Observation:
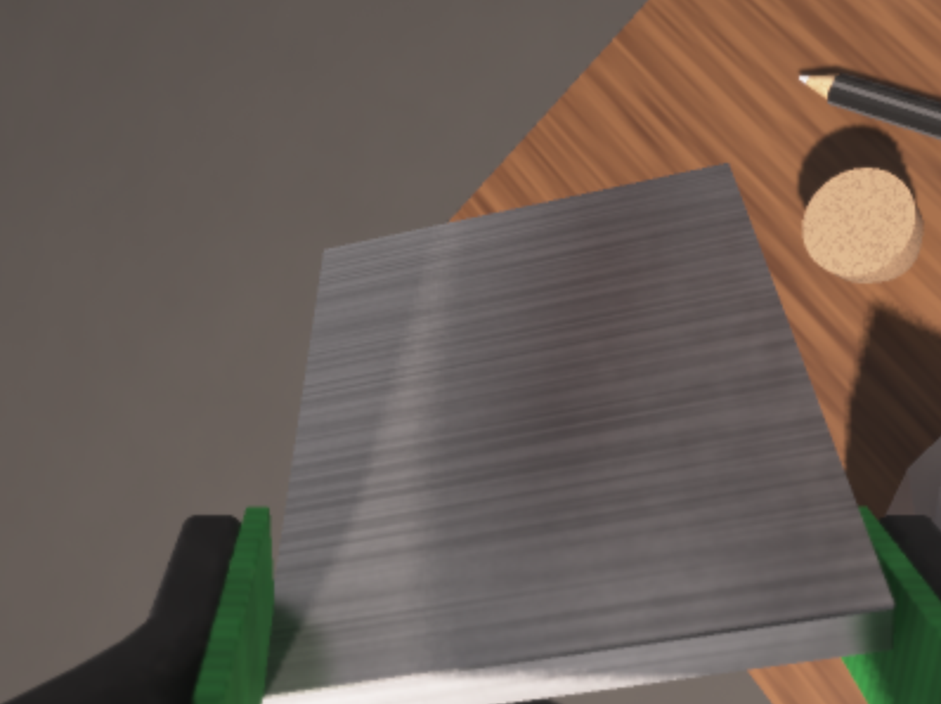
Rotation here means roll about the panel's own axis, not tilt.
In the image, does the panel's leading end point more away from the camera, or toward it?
away
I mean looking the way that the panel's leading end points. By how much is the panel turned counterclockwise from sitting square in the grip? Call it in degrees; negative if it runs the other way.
15
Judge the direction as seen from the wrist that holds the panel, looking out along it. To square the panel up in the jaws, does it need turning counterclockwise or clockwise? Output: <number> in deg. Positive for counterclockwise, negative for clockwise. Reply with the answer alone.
-15
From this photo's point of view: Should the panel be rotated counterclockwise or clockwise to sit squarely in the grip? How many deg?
clockwise, 15 deg
